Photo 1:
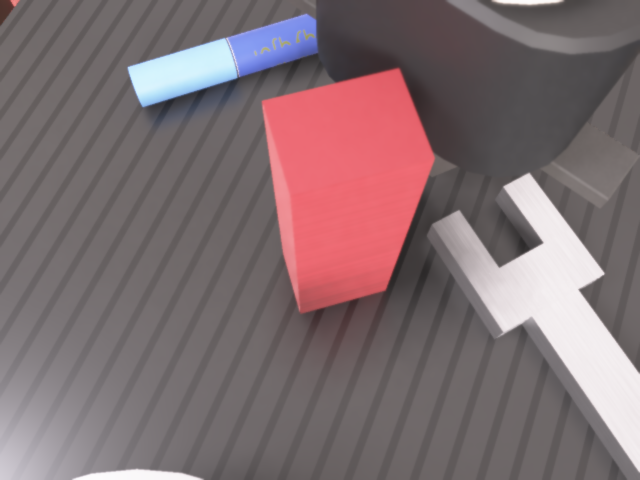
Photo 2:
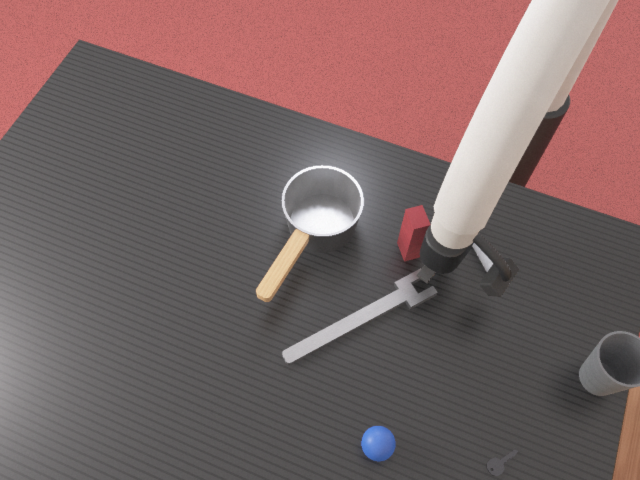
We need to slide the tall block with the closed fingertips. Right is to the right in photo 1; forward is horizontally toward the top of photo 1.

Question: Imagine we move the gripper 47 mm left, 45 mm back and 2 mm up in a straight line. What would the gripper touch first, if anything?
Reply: The tall block
